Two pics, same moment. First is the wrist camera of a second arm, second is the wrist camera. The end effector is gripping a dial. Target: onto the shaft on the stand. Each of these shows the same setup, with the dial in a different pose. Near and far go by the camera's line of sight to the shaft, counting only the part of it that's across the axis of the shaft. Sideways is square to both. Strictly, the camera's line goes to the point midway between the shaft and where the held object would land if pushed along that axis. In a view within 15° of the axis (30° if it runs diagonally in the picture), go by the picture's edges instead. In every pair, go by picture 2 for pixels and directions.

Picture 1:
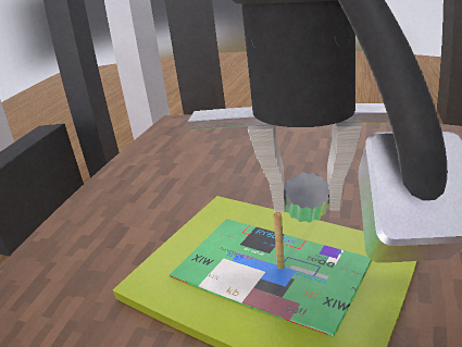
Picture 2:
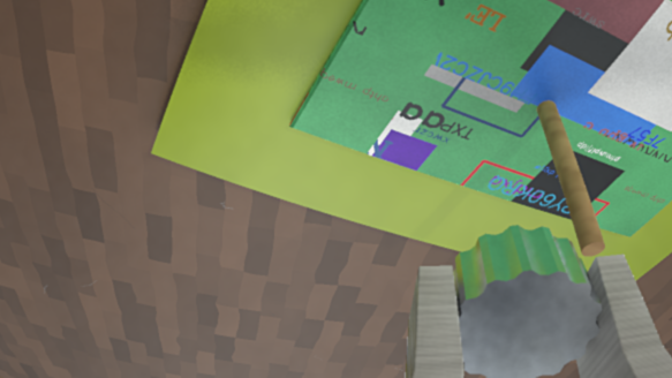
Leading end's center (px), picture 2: (514, 283)
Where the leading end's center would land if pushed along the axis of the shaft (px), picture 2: (509, 258)

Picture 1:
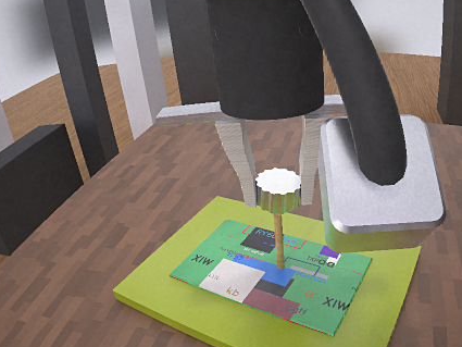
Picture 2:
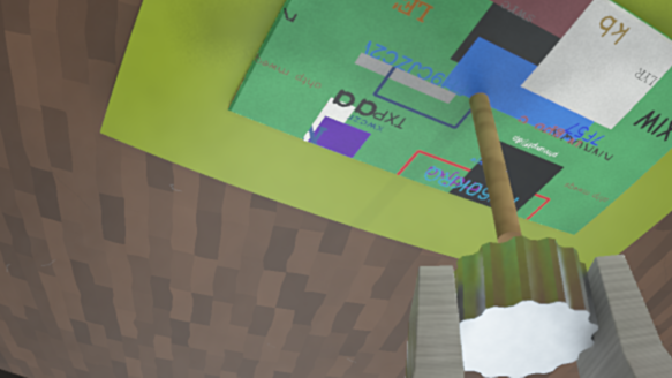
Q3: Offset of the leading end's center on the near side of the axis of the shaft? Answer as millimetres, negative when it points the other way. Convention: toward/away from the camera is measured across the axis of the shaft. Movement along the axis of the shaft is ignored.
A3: 1.5
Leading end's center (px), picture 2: (516, 281)
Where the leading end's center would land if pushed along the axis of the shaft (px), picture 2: (507, 235)

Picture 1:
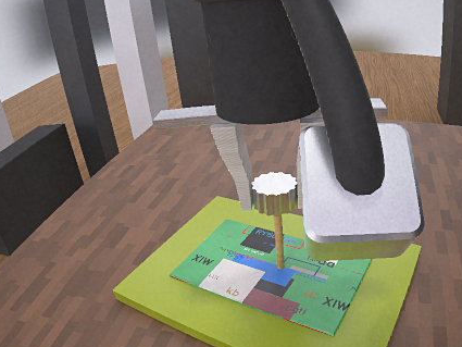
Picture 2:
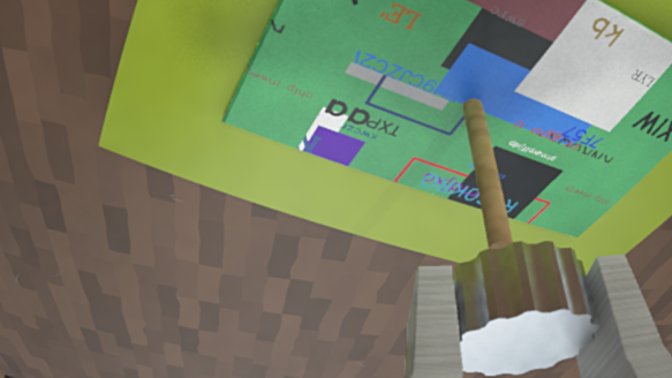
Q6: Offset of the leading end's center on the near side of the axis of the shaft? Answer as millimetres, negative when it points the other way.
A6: 1.6
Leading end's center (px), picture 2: (513, 281)
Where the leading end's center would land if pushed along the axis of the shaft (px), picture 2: (506, 242)

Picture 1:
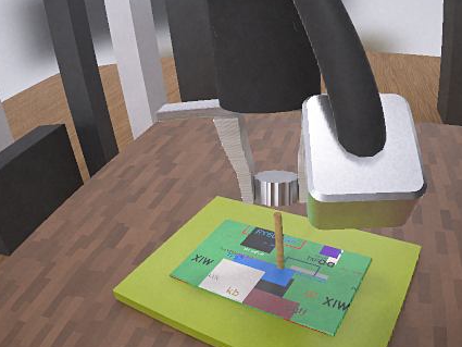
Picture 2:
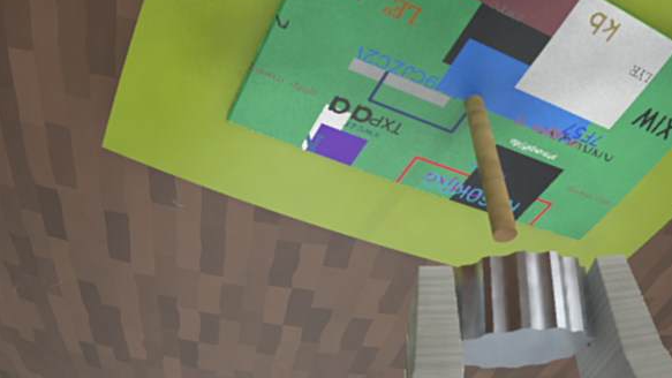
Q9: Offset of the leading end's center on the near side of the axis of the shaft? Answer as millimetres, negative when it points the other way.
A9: 0.1
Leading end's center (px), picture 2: (515, 280)
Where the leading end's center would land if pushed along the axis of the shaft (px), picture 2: (505, 234)

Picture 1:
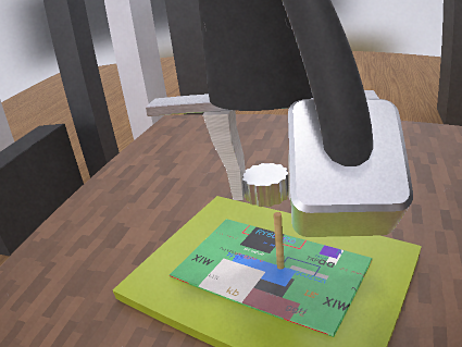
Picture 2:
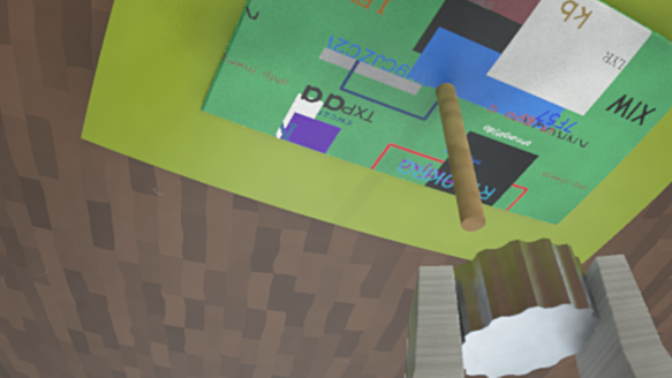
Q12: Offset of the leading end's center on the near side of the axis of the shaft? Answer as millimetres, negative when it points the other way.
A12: -1.7
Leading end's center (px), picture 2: (511, 281)
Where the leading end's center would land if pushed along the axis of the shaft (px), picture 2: (497, 222)
